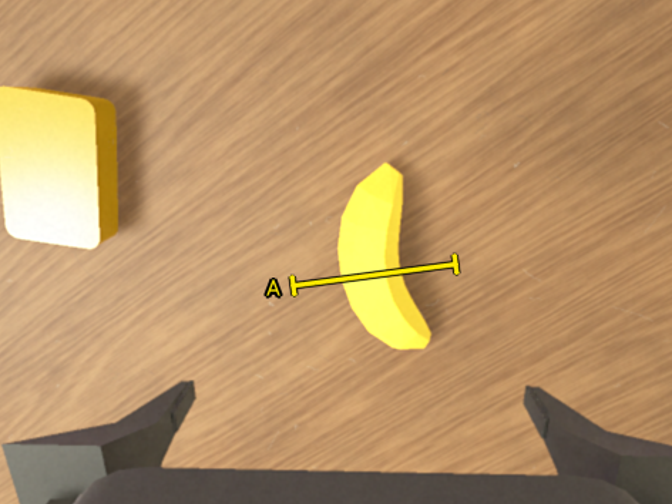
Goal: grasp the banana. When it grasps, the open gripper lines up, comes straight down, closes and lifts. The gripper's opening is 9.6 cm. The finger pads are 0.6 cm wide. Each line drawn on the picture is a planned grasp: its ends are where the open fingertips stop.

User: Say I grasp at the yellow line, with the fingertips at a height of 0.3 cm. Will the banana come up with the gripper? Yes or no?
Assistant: Yes
